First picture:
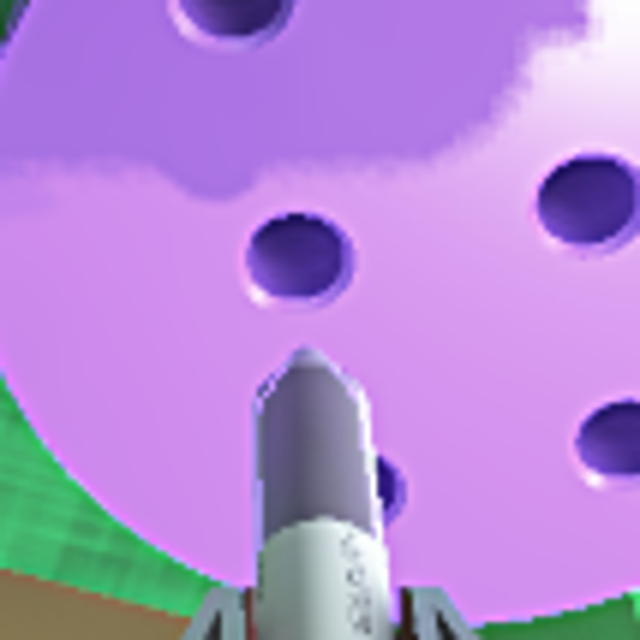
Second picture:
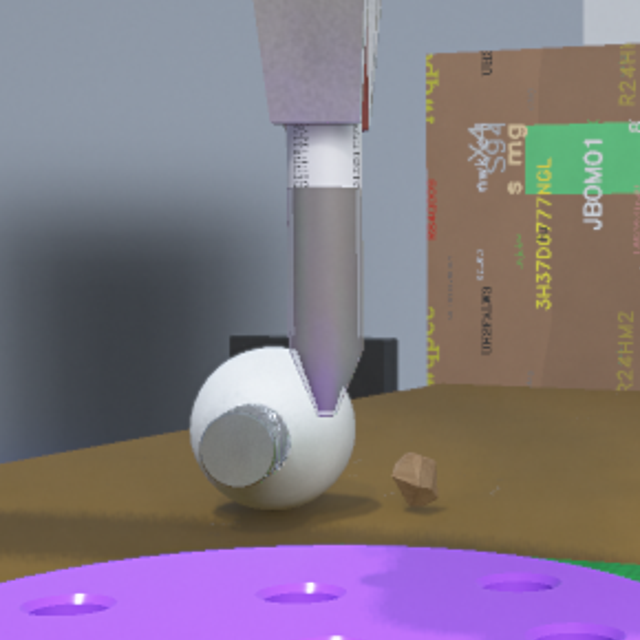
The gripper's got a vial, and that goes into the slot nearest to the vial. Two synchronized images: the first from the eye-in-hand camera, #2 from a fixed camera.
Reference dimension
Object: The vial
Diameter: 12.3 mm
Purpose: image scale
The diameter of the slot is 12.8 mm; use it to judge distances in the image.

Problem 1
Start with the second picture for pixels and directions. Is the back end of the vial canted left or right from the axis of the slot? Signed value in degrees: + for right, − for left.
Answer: 0
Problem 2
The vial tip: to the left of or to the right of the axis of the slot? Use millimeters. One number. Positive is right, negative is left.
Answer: 4
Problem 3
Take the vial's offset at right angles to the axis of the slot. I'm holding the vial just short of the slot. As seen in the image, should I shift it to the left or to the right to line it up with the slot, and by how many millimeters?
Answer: To the left, 4 mm
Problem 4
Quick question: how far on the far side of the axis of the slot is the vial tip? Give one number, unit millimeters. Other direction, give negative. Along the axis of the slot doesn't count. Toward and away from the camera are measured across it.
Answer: -1
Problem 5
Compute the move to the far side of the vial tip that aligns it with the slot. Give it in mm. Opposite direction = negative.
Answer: 1
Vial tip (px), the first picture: x=306, y=357
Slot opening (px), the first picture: x=295, y=262
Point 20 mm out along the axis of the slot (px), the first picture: x=300, y=344
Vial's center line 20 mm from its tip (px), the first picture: x=312, y=461
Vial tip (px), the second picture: x=326, y=416
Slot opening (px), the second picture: x=301, y=593
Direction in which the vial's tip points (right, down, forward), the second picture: [0.00, 1.00, 0.08]
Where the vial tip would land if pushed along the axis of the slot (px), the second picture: x=327, y=593
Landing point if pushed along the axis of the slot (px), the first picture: x=298, y=231
